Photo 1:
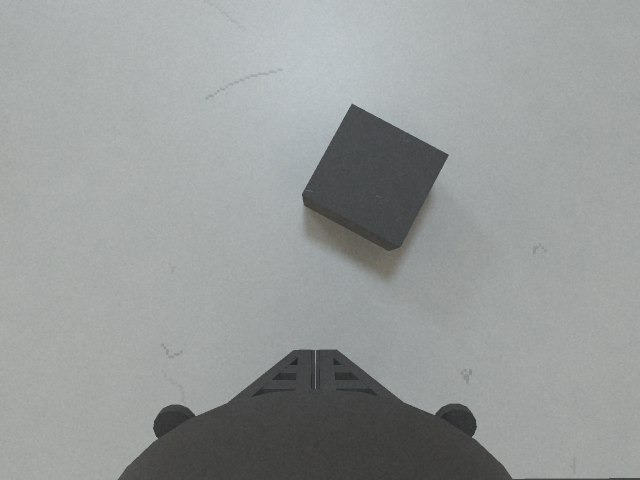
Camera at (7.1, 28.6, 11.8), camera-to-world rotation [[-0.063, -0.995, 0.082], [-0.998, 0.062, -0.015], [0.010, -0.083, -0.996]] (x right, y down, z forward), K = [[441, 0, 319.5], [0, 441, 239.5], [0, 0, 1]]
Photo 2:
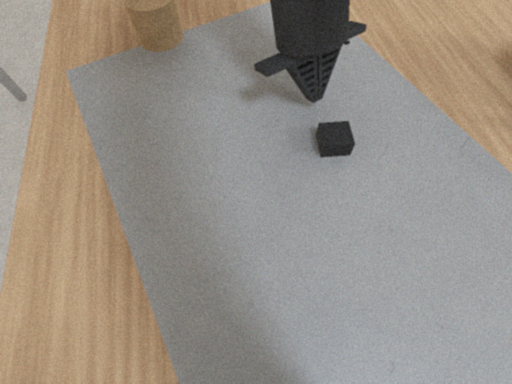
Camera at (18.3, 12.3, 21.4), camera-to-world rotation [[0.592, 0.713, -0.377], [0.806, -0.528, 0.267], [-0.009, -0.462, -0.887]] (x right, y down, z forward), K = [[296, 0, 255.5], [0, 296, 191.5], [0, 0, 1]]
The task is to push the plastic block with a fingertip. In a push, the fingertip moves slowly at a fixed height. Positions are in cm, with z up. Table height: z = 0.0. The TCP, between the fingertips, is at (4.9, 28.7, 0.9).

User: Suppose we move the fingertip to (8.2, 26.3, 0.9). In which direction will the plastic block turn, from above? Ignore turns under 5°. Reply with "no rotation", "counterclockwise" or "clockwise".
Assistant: counterclockwise

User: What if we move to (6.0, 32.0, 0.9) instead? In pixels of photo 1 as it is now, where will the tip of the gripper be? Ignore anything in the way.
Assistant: (177, 331)

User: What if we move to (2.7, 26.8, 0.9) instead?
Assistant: (399, 457)

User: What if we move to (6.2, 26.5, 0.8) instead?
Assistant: (400, 307)
